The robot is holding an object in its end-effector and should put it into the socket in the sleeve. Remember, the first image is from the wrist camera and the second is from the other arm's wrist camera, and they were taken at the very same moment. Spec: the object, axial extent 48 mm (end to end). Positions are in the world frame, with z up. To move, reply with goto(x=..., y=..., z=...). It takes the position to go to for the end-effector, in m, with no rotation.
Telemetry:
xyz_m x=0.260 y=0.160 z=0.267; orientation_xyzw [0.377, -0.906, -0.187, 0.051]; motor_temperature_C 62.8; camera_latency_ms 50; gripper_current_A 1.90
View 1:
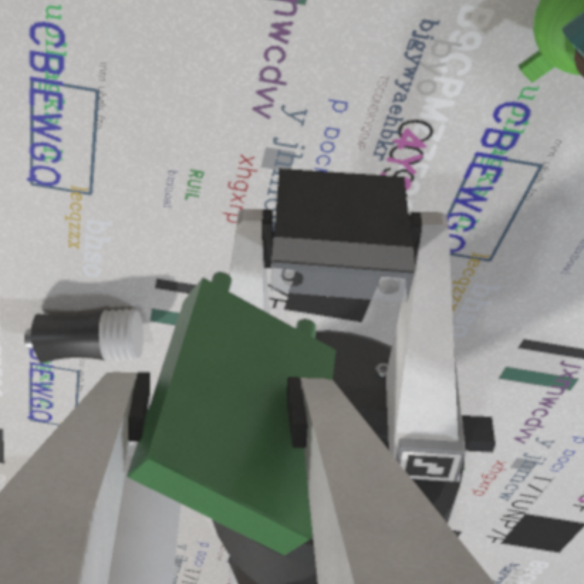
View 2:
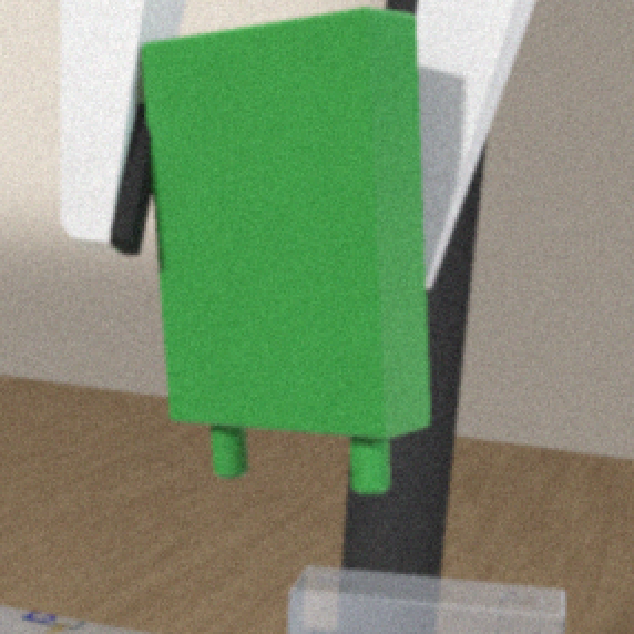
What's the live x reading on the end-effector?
0.260
